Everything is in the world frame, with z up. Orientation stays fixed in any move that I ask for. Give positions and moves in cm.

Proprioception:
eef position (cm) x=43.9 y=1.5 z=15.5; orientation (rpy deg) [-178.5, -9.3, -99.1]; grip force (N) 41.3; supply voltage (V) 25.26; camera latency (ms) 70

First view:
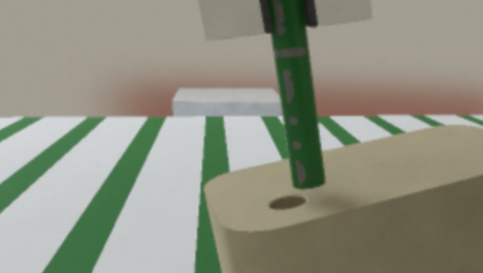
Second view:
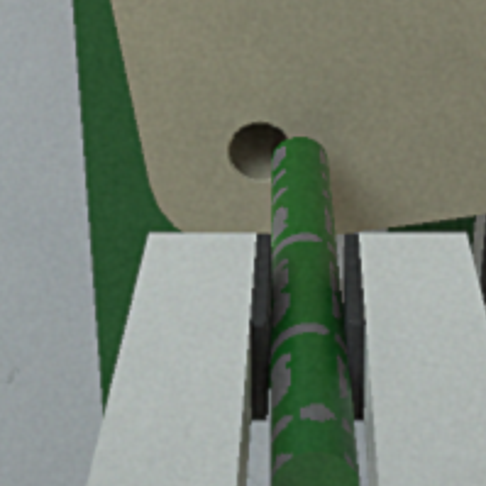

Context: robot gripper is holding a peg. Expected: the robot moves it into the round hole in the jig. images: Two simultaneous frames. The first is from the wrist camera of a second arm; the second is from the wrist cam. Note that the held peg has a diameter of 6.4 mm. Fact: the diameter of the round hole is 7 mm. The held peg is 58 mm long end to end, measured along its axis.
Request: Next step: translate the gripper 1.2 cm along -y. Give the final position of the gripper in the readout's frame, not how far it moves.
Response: x=43.9 y=0.3 z=15.5
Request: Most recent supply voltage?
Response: 25.26 V
